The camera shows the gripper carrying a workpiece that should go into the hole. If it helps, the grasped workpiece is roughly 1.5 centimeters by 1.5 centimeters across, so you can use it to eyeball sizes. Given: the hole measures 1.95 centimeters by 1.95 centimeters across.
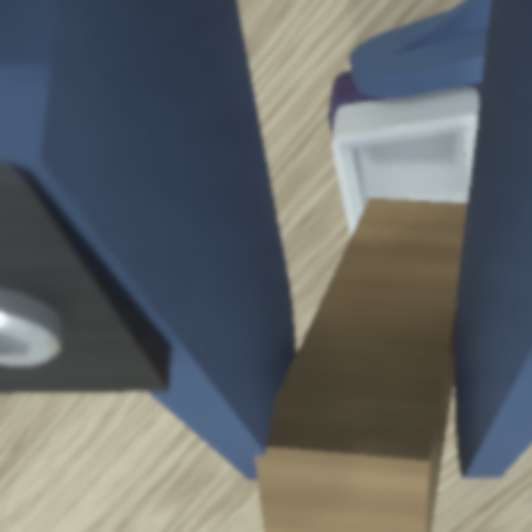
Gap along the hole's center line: 29 mm
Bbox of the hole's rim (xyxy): [350, 135, 472, 253]

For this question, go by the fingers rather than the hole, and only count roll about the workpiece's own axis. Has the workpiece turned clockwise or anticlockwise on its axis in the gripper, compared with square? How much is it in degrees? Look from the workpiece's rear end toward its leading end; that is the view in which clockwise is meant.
Clockwise, 1°

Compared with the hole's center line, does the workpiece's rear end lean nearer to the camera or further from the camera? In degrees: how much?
Nearer, 10°
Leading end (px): [419, 251]

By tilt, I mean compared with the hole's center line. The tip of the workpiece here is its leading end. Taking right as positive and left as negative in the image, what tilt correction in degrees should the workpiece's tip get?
-7°

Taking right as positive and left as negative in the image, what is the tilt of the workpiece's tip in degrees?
7°
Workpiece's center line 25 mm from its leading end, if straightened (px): [420, 357]

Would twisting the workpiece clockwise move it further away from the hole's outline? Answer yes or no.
Yes

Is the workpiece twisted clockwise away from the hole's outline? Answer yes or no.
Yes
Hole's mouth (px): [414, 197]
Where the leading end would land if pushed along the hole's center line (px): [418, 159]
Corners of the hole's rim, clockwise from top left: [350, 152], [464, 135], [472, 239], [369, 253]

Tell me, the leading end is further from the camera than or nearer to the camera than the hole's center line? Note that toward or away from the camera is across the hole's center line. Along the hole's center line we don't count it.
Nearer

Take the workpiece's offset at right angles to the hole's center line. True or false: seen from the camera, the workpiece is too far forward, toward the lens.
True
